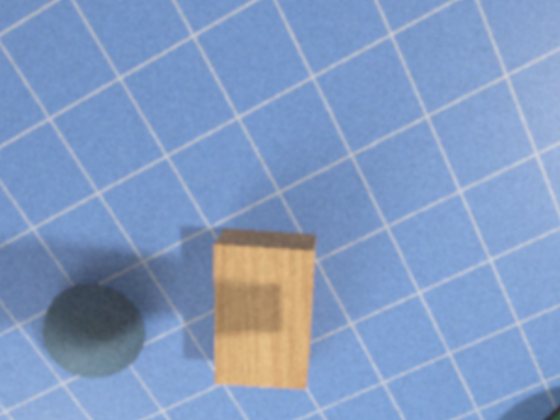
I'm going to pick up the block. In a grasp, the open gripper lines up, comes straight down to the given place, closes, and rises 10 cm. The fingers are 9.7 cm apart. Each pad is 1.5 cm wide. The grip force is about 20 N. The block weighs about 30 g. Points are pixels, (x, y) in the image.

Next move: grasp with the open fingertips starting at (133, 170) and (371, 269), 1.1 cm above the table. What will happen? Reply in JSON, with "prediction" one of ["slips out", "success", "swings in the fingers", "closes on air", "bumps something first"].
{"prediction": "slips out"}
